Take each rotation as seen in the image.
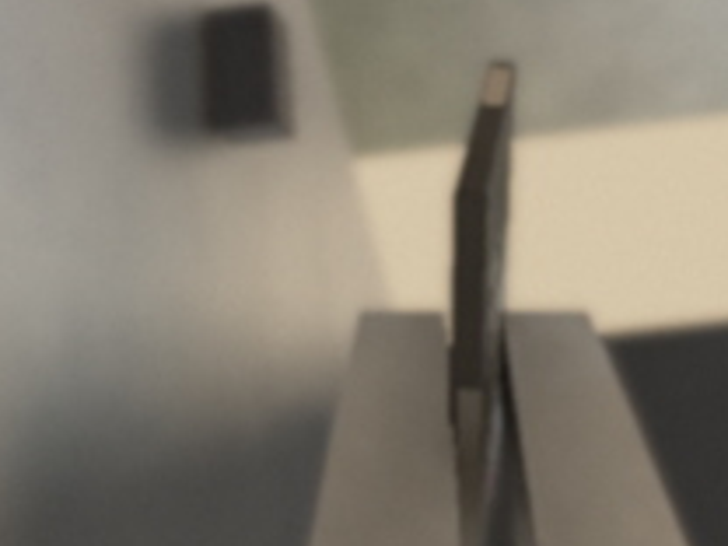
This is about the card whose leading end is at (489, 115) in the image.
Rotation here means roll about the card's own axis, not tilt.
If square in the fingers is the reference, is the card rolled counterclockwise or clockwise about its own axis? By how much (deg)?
clockwise, 9°
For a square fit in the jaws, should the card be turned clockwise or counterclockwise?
counterclockwise
